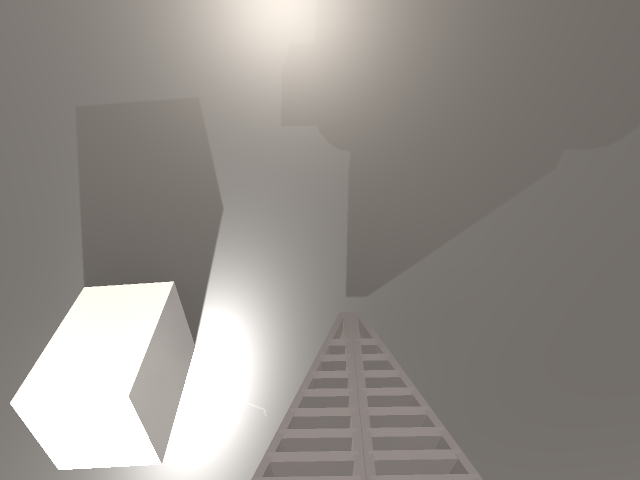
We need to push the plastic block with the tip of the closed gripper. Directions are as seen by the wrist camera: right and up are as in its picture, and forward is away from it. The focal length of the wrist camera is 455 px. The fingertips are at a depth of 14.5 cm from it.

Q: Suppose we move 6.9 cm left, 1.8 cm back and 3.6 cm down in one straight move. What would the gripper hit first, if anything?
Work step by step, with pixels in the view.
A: Path of the gripper's tip: (349, 318) to (106, 458)
Height above the table: 0.6 cm to 4.0 cm
After 4.9 cm, a finger hits the plastic block at (161, 464).
Answer: The plastic block

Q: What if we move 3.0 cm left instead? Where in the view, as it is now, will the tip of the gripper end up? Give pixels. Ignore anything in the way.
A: (254, 318)
